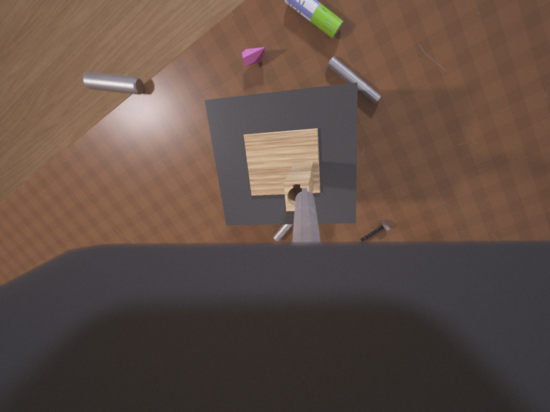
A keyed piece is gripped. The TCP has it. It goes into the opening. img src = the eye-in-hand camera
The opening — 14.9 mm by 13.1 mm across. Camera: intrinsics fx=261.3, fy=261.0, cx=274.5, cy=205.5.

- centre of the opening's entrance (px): (297, 196)
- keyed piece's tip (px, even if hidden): (304, 199)
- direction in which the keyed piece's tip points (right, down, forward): [0.09, -0.35, 0.93]
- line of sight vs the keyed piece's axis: 19 deg
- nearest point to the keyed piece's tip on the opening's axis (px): (296, 201)
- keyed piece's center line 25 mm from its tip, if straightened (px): (301, 215)
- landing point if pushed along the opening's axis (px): (305, 195)
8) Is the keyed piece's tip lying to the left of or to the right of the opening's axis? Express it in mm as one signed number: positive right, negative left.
5
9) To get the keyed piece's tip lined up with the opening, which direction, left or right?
left
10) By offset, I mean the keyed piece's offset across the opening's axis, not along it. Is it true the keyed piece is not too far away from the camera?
Yes
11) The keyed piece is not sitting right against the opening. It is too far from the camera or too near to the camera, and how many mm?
Too near to the camera, by 2 mm.
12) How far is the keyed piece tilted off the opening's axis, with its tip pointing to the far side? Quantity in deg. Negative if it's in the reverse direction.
1
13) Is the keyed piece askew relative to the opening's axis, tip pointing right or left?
left
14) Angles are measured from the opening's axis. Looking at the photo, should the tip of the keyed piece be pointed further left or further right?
It should be pointed further right.
